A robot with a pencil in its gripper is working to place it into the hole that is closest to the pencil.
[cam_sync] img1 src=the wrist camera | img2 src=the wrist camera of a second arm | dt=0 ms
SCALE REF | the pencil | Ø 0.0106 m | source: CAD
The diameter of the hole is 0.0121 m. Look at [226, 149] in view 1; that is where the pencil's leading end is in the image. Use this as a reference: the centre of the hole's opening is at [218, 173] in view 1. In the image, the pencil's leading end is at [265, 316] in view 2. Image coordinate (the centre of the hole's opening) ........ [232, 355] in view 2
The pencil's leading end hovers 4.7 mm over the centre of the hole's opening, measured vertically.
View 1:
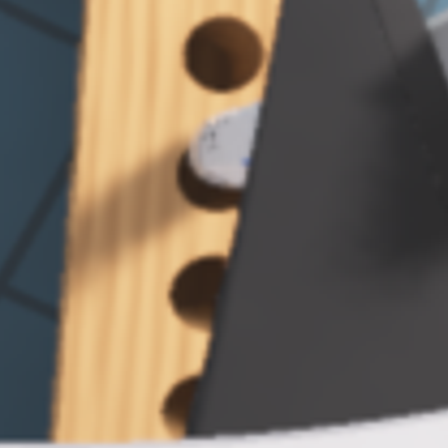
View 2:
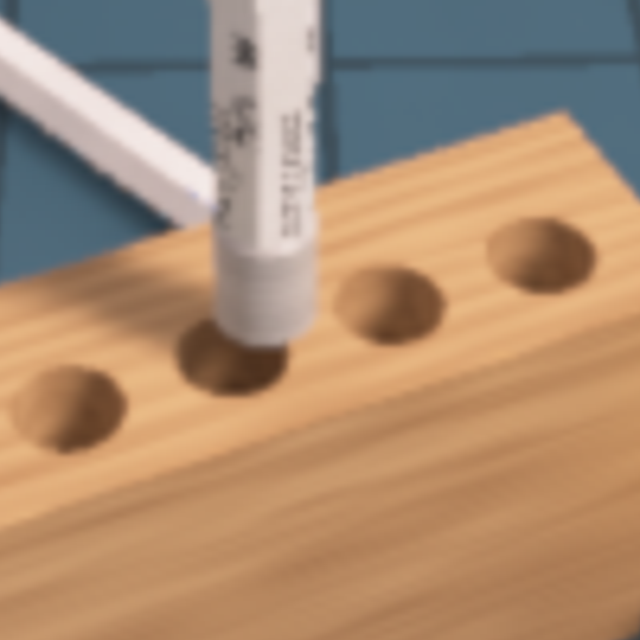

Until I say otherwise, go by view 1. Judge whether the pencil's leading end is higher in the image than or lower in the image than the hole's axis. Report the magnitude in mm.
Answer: 3.6 mm higher
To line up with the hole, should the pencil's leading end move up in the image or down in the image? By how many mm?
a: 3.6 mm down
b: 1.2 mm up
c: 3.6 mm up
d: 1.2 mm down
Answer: a
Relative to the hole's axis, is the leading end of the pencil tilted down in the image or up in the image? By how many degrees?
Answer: 0 degrees
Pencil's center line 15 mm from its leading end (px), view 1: [240, 146]
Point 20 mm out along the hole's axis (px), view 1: [239, 173]
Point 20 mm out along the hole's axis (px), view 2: [231, 215]
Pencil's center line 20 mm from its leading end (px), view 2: [264, 169]
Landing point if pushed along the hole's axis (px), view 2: [265, 347]
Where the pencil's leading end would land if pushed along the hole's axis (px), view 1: [222, 150]
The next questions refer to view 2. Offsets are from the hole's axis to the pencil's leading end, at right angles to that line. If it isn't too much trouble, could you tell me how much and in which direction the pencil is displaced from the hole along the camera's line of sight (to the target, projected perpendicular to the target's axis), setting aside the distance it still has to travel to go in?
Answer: 1.1 mm away from the camera
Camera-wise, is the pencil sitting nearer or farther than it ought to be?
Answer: farther
